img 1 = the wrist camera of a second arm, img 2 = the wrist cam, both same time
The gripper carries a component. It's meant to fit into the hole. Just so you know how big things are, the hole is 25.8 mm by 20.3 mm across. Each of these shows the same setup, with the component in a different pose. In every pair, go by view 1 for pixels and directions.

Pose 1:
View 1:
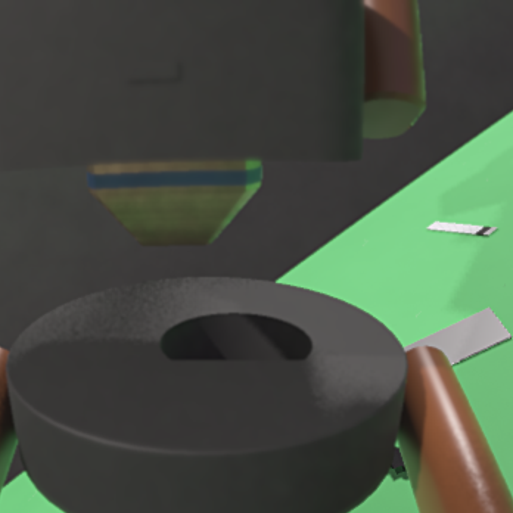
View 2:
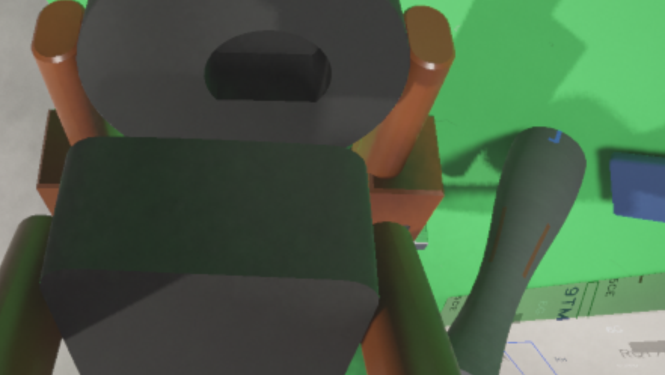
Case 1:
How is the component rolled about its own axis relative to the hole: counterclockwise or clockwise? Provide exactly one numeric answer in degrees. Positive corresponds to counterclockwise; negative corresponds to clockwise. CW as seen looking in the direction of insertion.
-1

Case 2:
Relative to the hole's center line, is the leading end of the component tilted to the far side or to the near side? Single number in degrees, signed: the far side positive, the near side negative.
-3

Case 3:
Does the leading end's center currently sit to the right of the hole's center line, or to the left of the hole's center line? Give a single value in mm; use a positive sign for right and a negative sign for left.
-9.5

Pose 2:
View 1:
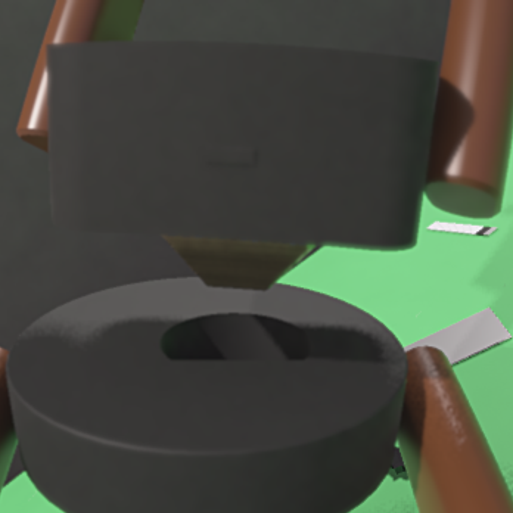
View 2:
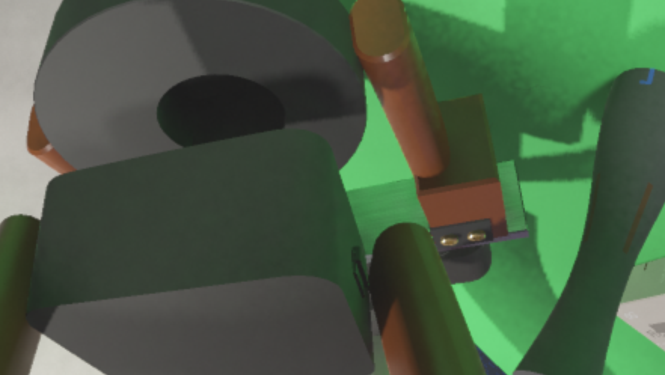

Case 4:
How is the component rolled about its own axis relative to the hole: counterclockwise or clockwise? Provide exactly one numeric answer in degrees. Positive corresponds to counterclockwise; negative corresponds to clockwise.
-6

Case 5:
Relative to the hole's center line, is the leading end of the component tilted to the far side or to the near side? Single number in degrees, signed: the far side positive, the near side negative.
1

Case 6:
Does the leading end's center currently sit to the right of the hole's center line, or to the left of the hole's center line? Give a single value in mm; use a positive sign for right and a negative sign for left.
0.1
